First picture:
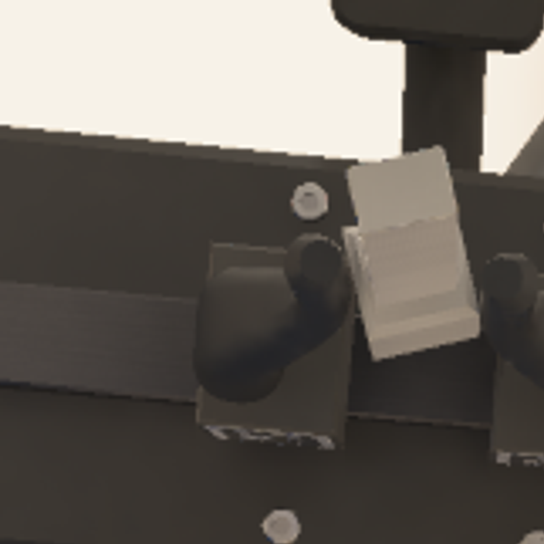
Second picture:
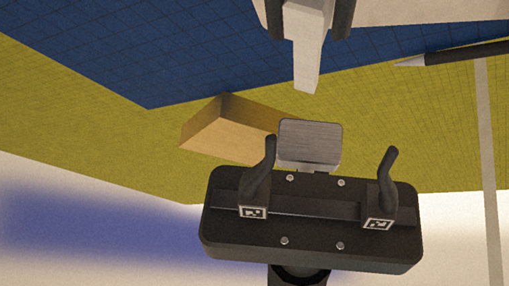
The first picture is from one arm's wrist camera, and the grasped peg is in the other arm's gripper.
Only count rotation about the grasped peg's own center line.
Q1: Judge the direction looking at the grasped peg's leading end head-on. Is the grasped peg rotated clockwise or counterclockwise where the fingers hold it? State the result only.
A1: Counterclockwise
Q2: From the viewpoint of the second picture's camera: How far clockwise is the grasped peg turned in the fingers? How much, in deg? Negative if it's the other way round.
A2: 18
